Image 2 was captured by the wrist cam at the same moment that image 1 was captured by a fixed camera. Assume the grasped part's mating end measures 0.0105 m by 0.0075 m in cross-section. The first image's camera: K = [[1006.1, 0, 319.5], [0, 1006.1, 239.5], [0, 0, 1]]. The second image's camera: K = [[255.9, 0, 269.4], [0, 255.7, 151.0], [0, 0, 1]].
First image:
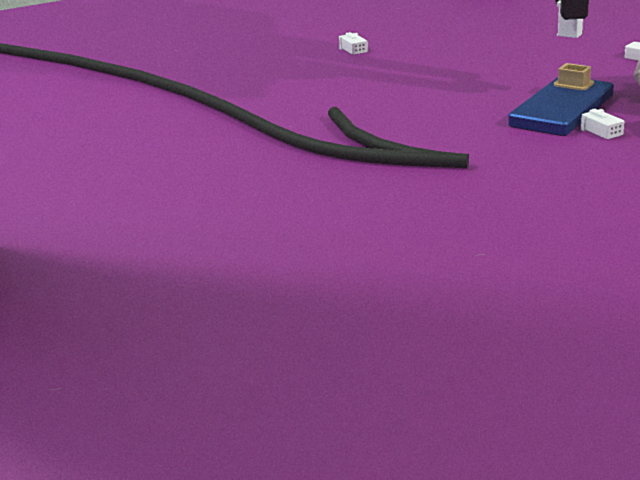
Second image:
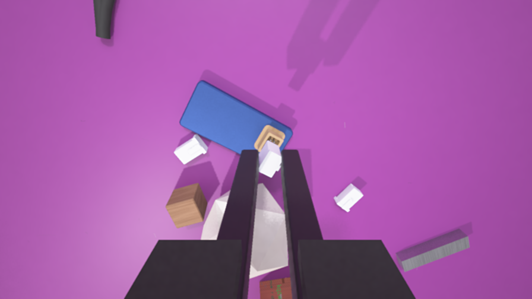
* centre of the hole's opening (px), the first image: (574, 67)
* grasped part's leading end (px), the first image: (569, 35)
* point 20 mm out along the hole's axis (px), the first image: (577, 30)
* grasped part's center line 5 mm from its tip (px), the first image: (570, 25)
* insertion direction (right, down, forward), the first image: [0.05, 0.89, 0.46]
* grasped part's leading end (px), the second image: (268, 150)
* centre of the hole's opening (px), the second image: (270, 145)
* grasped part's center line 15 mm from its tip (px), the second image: (270, 162)
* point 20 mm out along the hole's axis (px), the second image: (273, 159)
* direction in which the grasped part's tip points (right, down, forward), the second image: [-0.06, -0.38, 0.92]
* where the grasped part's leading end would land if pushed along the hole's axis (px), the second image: (266, 139)
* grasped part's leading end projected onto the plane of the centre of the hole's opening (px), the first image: (567, 69)

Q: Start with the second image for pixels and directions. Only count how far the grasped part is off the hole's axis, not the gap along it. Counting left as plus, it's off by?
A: 1.9 mm

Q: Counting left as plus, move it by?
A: -1.9 mm

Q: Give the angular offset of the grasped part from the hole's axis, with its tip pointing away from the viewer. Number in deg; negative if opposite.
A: +1

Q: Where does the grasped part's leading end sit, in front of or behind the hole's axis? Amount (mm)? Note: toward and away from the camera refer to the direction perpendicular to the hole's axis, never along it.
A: in front, 4.7 mm

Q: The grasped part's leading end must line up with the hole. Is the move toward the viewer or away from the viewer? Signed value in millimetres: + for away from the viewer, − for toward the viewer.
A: +4.7

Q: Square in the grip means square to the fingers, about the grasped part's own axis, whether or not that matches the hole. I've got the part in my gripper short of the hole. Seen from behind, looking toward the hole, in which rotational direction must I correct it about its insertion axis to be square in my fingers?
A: Counter-clockwise

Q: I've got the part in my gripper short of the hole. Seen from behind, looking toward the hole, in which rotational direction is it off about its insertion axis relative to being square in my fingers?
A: Clockwise

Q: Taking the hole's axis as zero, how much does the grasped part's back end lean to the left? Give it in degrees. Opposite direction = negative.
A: +1

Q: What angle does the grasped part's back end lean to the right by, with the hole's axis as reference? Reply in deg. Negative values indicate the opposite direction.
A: -1

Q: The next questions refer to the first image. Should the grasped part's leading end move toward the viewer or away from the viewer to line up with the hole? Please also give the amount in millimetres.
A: away, 3.5 mm

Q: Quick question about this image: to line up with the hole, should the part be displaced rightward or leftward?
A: It should be displaced rightward.

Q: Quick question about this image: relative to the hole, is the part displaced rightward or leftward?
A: It's displaced leftward.
